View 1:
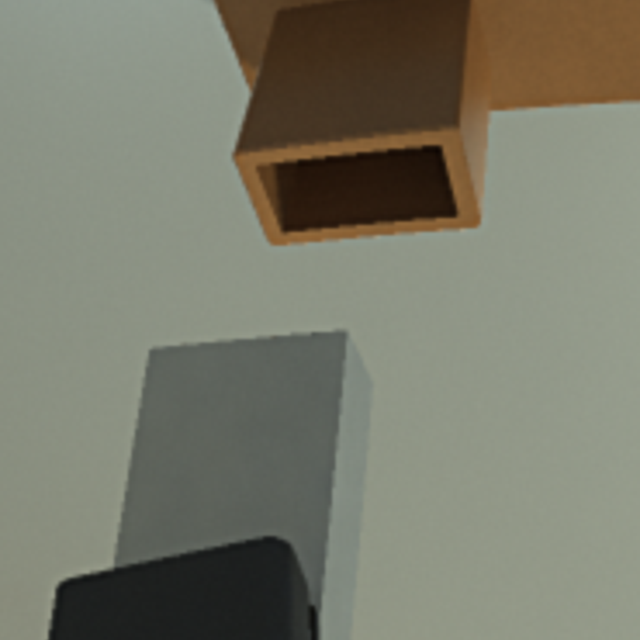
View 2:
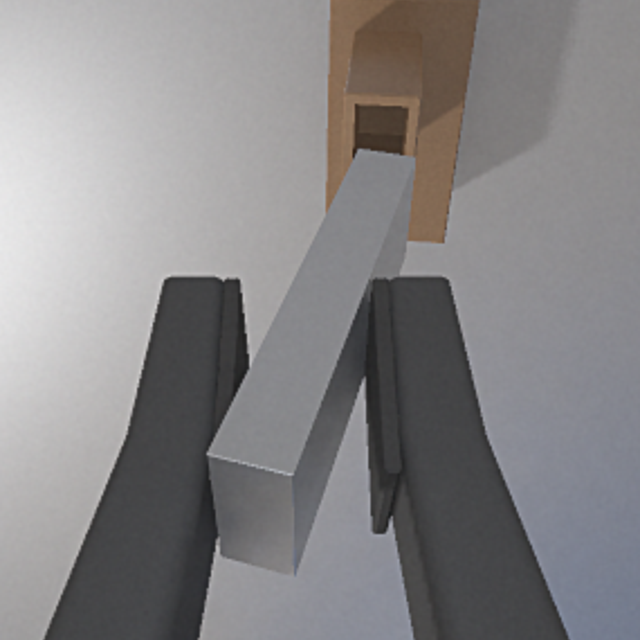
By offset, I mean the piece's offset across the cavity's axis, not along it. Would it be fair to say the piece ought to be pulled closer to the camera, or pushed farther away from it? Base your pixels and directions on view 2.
pushed
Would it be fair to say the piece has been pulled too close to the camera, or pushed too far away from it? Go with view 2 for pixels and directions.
pulled
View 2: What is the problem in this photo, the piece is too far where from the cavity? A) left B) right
B
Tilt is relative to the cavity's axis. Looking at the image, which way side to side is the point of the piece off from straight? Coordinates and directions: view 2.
Right
